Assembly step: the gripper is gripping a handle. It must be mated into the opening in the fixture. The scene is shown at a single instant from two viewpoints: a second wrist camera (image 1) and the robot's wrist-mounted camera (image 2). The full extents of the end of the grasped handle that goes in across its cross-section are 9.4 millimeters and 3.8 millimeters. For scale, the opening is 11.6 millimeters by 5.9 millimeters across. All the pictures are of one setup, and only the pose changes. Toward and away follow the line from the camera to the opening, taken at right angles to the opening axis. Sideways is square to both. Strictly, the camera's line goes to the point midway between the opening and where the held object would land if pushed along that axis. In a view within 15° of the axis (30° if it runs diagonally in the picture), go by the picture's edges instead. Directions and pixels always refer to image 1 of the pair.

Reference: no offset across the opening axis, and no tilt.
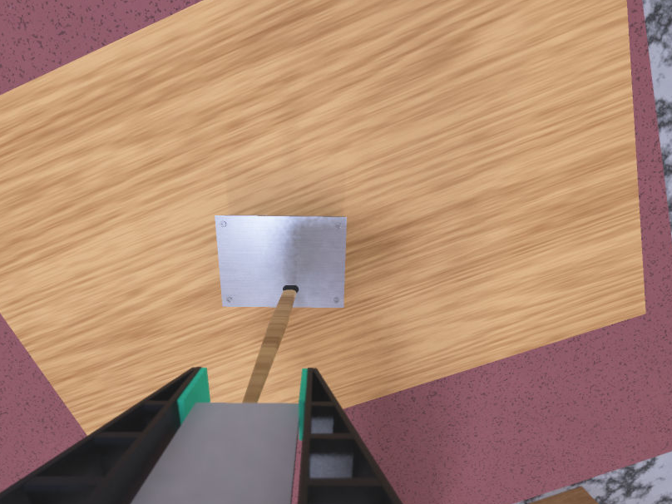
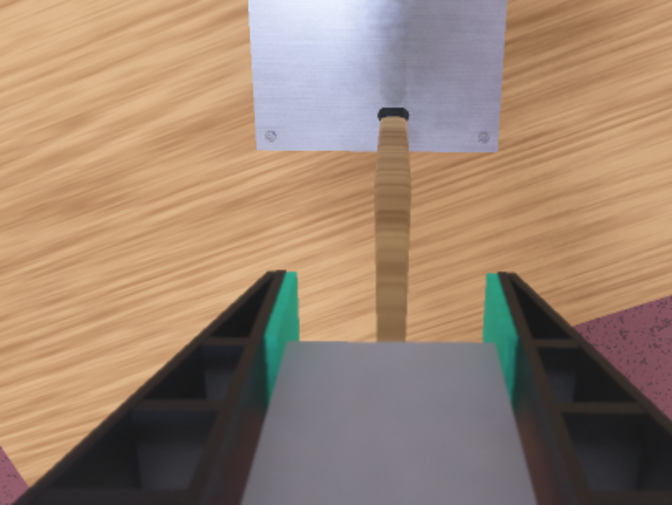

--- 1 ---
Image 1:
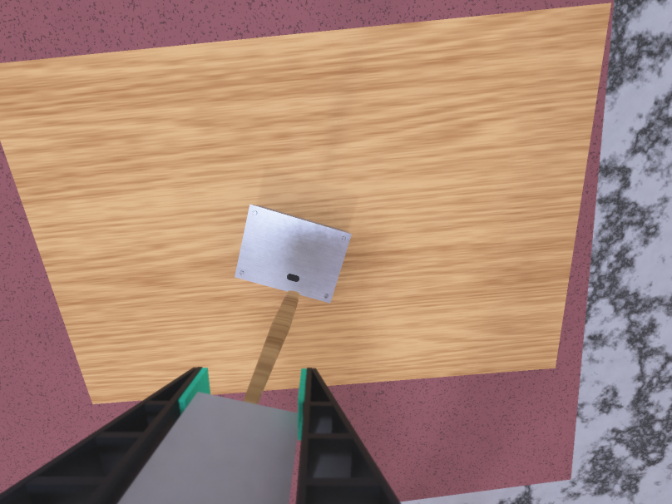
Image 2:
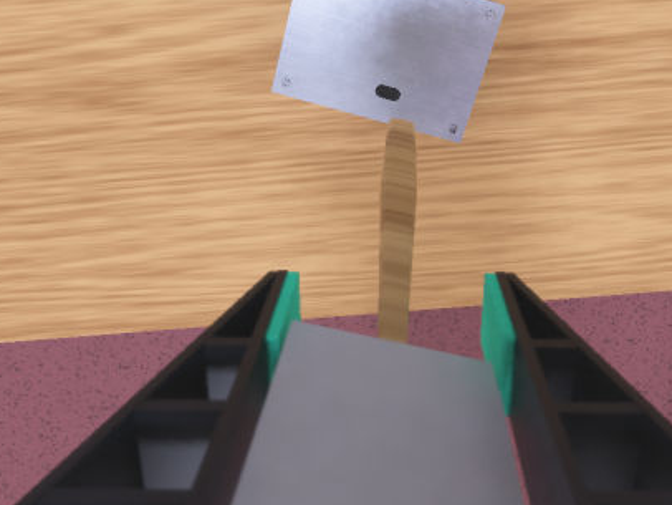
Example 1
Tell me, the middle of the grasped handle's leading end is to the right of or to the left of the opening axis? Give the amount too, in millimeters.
right, 5.6 mm

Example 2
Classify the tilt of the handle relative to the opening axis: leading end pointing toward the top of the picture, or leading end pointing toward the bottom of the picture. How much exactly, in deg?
0°

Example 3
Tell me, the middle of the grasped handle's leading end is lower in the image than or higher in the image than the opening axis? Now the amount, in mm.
higher, 2.2 mm

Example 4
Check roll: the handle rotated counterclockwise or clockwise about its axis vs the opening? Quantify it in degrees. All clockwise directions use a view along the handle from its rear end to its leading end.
counterclockwise, 3°

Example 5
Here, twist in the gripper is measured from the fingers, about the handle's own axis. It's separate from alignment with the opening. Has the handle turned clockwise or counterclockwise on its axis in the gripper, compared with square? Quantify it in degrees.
clockwise, 13°
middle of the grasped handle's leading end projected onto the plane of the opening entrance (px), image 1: (299, 275)

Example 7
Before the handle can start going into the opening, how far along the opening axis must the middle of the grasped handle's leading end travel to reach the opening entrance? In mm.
Hard to tell from this far: about 45 to 72 mm. A closer look would help.

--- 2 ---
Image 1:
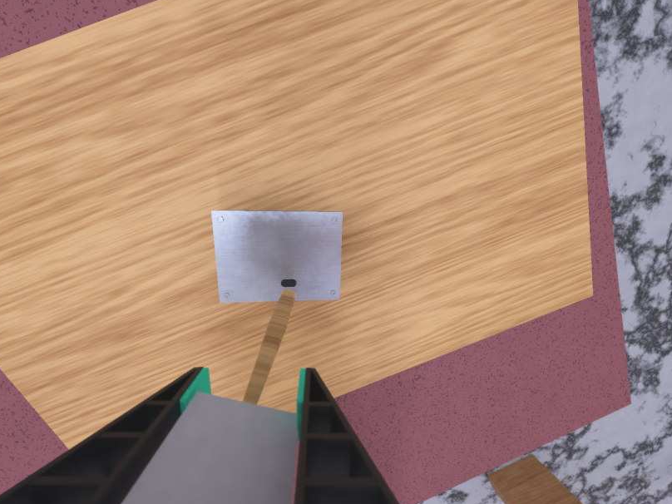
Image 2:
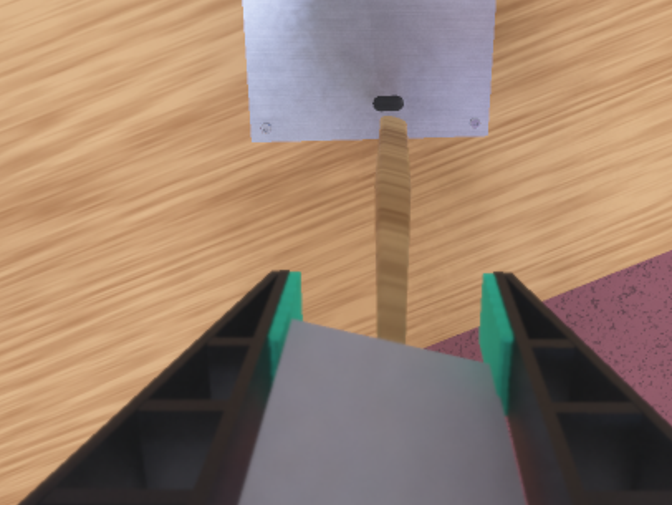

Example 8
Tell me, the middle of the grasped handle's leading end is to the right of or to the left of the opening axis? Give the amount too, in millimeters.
right, 0.4 mm

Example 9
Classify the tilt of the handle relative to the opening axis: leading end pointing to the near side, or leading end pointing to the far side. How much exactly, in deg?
far side, 1°

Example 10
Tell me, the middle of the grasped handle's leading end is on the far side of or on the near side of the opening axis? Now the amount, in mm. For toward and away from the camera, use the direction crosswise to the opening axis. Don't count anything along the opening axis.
far side, 3.0 mm

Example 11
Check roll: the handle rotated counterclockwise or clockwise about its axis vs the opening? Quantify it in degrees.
clockwise, 14°

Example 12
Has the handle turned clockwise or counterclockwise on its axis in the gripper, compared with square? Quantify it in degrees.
clockwise, 14°
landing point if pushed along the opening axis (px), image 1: (289, 287)
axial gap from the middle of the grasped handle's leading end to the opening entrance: 11.5 mm

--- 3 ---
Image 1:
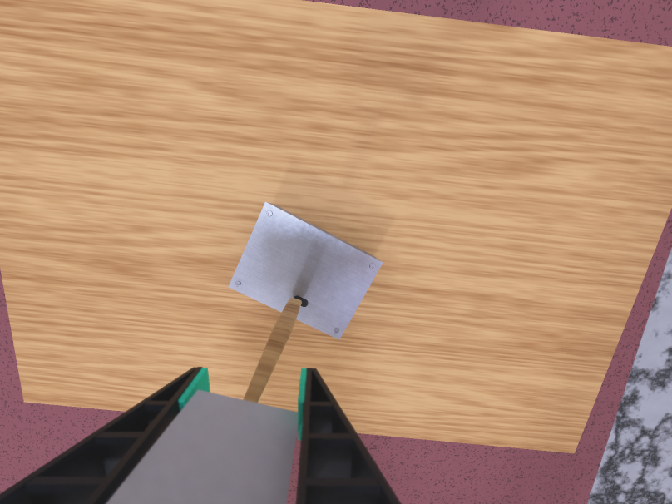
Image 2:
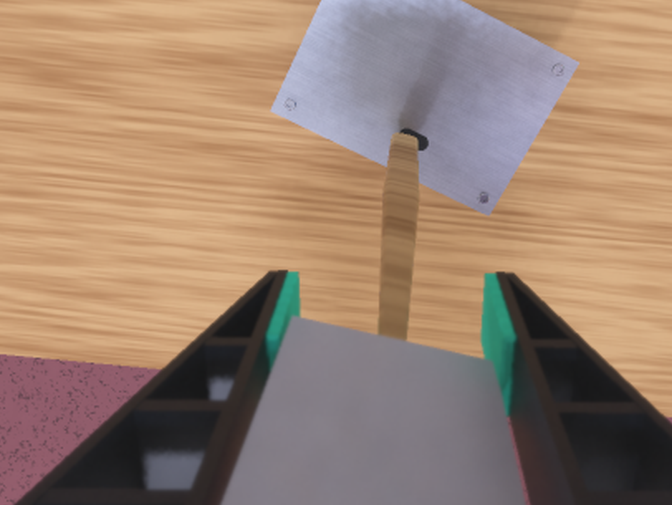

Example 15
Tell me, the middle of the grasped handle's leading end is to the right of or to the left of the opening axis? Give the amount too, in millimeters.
left, 3.5 mm

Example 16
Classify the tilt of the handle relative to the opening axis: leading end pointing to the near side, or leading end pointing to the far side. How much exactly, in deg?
far side, 2°

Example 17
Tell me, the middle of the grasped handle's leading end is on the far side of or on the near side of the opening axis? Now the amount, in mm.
near side, 0.5 mm

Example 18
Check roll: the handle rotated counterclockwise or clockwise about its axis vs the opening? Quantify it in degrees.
counterclockwise, 14°

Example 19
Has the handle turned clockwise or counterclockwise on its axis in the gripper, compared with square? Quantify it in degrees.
clockwise, 13°
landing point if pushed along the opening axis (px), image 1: (296, 299)
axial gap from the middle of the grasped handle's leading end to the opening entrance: 2.0 mm

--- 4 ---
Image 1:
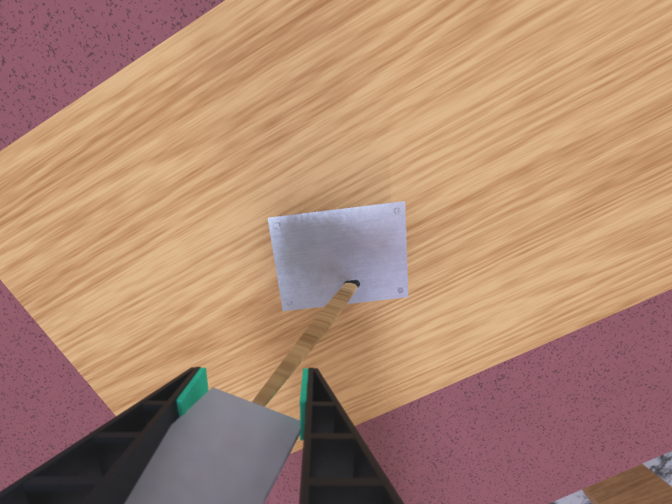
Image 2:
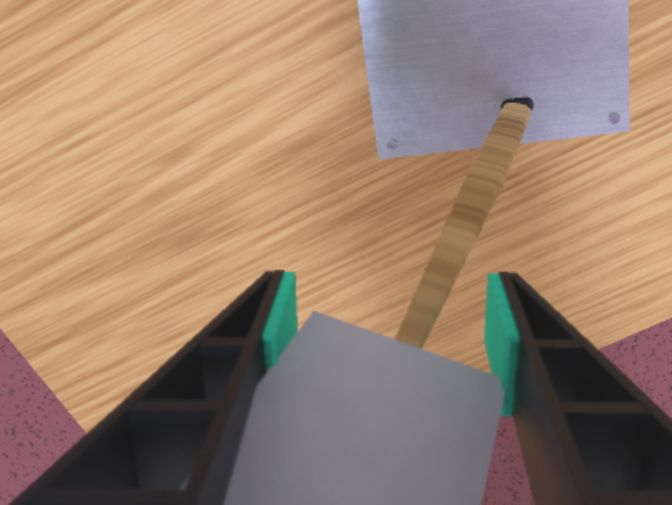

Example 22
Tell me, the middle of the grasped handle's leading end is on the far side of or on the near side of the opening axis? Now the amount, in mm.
near side, 0.8 mm

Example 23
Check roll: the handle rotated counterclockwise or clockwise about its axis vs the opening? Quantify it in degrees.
clockwise, 16°

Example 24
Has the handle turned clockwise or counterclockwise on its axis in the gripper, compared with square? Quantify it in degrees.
clockwise, 8°
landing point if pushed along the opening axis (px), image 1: (351, 283)
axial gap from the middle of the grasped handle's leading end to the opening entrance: 4.1 mm

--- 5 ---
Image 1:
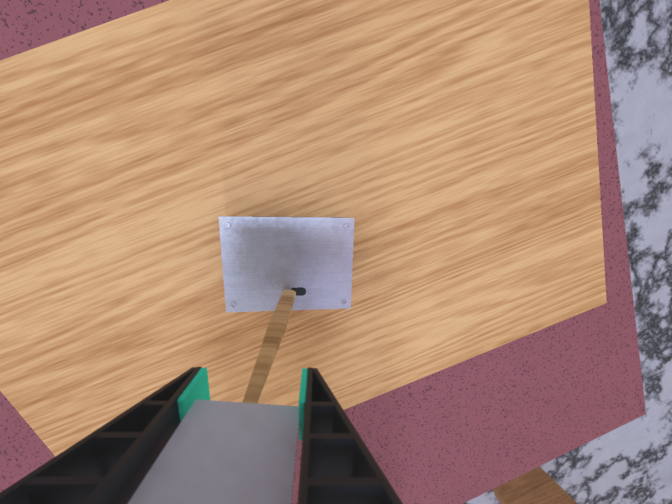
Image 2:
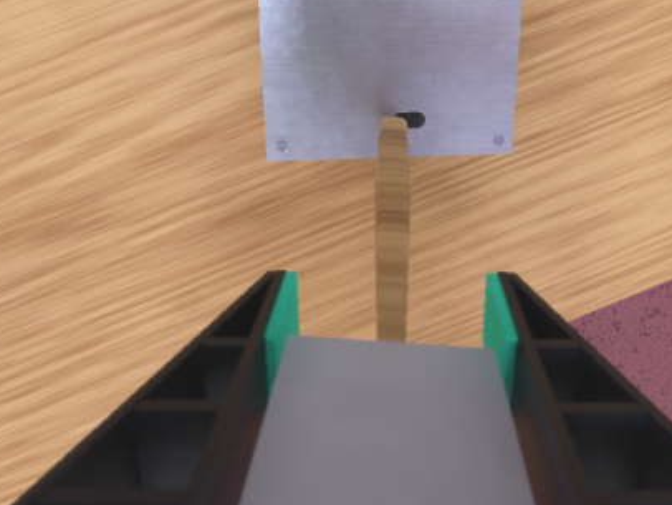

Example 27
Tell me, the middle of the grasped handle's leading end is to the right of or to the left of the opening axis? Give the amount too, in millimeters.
left, 5.6 mm

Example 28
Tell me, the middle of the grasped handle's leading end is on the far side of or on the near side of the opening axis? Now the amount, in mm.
near side, 1.3 mm

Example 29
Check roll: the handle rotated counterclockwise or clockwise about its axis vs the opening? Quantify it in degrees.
clockwise, 4°

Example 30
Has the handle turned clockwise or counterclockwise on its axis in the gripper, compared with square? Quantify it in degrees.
clockwise, 4°
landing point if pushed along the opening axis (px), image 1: (289, 291)
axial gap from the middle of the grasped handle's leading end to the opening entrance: 0.5 mm
